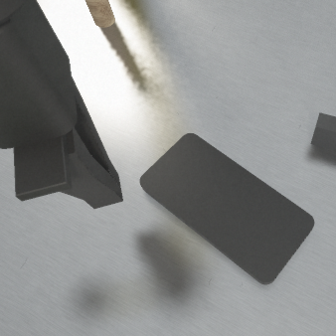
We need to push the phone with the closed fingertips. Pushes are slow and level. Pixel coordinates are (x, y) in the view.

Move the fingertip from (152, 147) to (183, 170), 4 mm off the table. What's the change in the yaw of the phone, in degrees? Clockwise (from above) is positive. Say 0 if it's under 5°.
0
